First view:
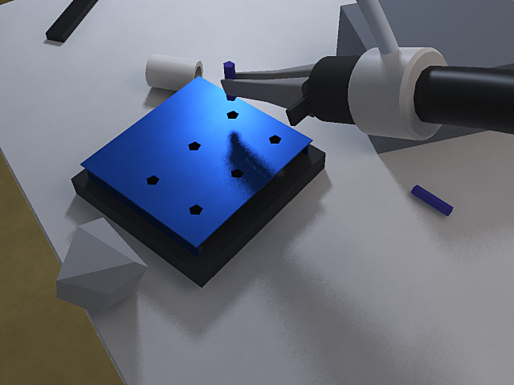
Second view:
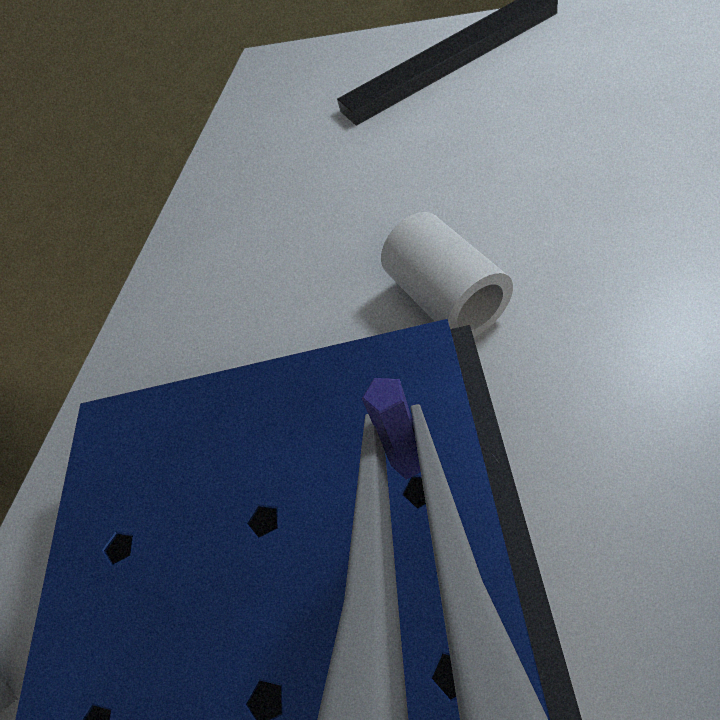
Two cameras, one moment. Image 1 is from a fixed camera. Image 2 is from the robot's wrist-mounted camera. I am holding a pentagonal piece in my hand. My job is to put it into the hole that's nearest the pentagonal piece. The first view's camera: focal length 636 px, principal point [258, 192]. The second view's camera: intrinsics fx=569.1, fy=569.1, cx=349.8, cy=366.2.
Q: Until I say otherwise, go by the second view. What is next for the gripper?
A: It's lined up and straight, so guide it straight in.

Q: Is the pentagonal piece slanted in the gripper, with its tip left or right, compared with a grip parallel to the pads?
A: right
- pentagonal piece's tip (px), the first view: [231, 98]
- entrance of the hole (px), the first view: [232, 115]
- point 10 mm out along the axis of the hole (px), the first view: [232, 107]
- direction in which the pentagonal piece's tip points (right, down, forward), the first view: [0.02, 0.64, 0.77]
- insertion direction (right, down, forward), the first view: [0.02, 0.64, 0.77]
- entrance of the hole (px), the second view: [419, 490]
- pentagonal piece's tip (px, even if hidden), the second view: [409, 463]
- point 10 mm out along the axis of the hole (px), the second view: [415, 479]
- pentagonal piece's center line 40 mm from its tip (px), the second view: [385, 399]
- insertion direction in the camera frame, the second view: [0.24, 0.54, 0.81]
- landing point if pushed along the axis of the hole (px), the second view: [419, 490]
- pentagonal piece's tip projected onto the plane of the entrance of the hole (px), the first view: [232, 115]
